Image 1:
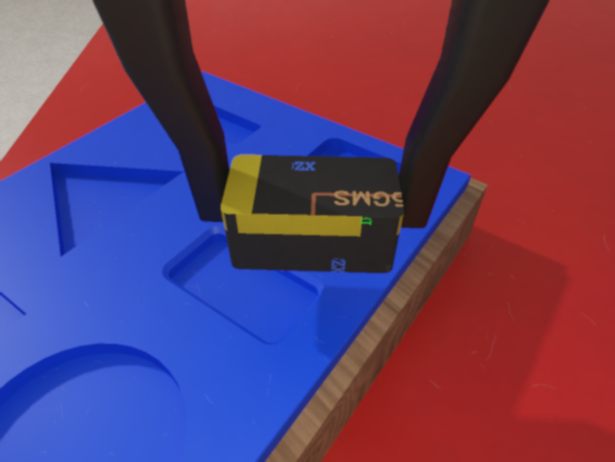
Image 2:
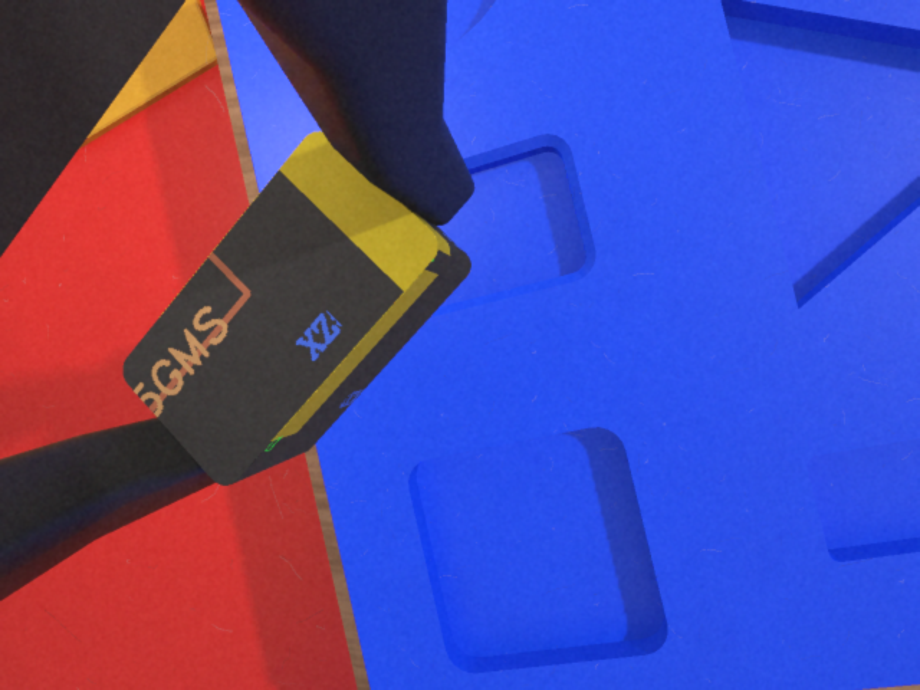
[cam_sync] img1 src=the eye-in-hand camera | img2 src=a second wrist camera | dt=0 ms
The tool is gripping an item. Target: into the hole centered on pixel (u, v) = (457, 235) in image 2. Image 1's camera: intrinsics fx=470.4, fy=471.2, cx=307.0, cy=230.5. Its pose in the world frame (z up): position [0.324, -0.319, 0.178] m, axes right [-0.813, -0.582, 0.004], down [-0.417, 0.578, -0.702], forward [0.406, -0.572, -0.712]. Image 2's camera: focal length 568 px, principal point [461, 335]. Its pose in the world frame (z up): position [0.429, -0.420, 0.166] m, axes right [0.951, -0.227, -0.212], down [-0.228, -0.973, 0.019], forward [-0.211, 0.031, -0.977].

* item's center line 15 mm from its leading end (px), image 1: [312, 206]
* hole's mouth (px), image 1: [241, 279]
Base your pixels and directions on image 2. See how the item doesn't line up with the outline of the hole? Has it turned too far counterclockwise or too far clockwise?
counterclockwise
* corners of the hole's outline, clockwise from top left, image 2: [337, 206], [558, 138], [589, 267], [364, 325]
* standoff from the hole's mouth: 23 mm
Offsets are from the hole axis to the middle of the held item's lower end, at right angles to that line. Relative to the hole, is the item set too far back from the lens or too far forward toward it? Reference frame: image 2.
Too far back from the lens, 13 mm.
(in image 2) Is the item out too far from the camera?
Yes
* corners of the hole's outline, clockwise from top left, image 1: [163, 271], [216, 227], [322, 287], [273, 343]
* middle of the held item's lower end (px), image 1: [312, 239]
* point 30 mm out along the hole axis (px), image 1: [232, 220]
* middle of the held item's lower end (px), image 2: [337, 316]
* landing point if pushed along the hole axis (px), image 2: [380, 317]
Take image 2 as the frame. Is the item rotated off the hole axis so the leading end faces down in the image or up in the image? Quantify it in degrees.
1° down
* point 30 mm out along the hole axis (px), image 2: [419, 209]
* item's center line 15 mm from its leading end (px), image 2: [299, 314]
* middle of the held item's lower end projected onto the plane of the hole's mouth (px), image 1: [311, 283]
